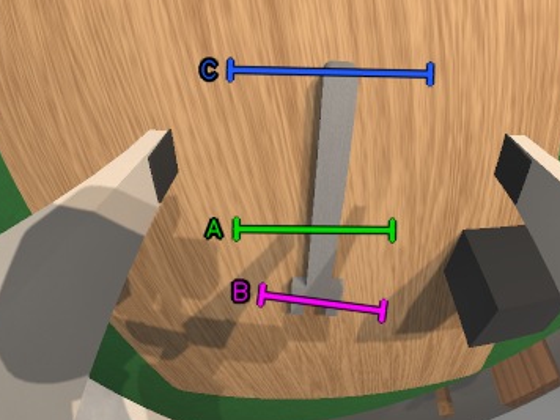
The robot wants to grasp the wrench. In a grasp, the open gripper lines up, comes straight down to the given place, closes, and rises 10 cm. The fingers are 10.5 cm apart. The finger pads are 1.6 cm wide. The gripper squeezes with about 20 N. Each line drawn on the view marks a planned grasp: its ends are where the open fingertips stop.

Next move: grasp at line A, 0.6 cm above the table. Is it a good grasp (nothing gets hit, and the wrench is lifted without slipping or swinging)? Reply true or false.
true
